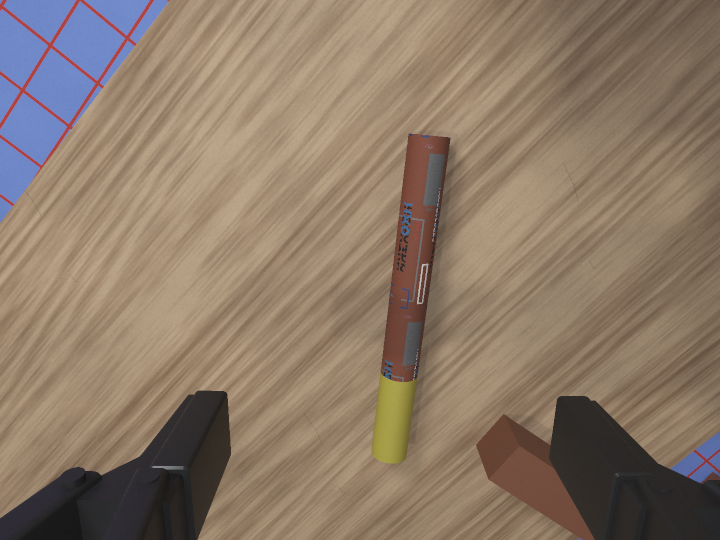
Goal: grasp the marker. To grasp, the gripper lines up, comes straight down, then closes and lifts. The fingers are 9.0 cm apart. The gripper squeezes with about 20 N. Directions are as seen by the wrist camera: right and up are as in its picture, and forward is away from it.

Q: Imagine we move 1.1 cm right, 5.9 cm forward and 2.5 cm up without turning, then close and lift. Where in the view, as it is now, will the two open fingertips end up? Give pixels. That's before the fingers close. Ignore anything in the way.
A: (296, 316) and (523, 319)

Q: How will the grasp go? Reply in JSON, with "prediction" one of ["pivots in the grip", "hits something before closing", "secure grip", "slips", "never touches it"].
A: {"prediction": "never touches it"}

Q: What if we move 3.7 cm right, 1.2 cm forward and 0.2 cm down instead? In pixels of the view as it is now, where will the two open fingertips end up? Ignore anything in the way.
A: (364, 418) and (661, 423)

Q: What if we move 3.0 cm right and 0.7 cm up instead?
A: (336, 399) and (658, 404)

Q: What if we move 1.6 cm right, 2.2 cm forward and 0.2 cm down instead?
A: (298, 408) and (577, 412)

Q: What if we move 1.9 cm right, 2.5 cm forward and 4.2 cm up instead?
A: (307, 273) and (579, 277)

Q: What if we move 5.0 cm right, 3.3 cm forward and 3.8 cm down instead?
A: (399, 505) and (660, 509)

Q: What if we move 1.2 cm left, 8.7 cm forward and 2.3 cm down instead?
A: (254, 416) and (452, 419)

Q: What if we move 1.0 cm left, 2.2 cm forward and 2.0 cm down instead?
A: (218, 464) and (496, 468)

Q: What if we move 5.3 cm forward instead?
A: (265, 381) and (499, 385)
